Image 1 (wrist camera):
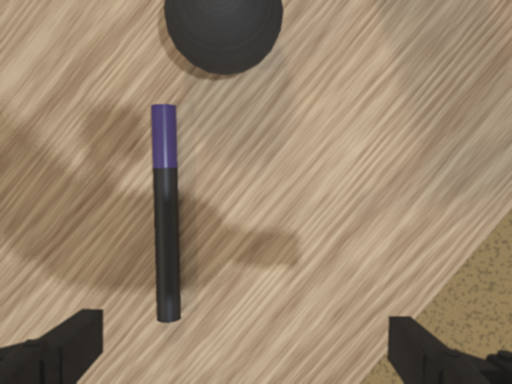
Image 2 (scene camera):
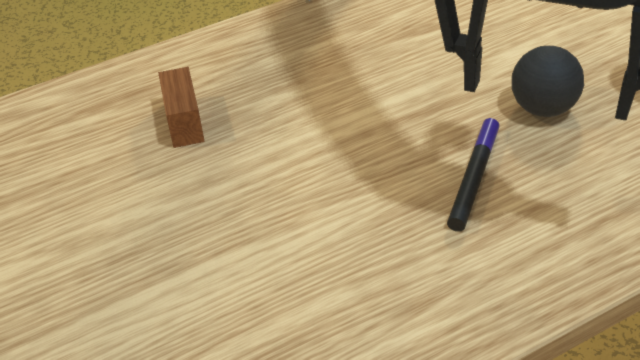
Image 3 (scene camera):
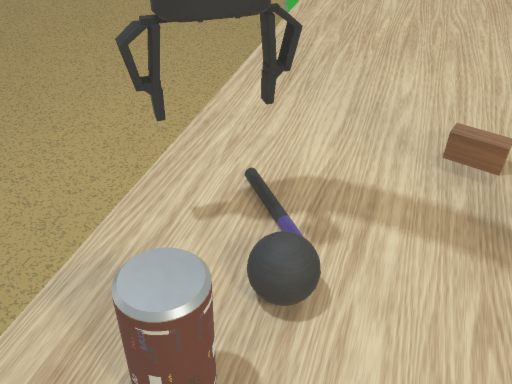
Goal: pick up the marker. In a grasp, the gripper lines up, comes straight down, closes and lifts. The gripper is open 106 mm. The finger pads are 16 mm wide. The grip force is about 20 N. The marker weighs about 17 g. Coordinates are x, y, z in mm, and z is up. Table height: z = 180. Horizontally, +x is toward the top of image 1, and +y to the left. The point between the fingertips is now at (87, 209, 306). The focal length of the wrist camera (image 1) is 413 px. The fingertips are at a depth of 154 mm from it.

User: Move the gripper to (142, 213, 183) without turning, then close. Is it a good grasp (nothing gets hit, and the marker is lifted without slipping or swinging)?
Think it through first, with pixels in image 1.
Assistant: Open fingertips: (164, 177) and (324, 180)
Their height above the table: 3 mm
Way in: a finger hits the marker at (159, 165).
Answer: No

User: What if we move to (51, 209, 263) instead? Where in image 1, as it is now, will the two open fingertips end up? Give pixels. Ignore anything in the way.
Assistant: (138, 369) and (358, 374)

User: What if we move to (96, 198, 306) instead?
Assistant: (131, 305) and (417, 312)

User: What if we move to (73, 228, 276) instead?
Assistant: (86, 333) and (323, 339)

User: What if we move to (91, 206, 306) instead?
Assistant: (111, 320) and (396, 327)
